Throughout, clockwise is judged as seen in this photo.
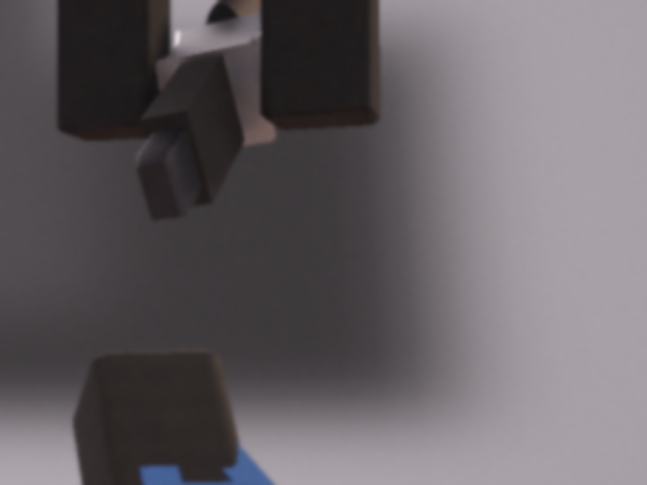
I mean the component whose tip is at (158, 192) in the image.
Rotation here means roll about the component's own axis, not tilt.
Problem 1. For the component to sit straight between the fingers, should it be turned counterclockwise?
No
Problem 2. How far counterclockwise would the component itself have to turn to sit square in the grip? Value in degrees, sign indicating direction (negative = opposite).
-8
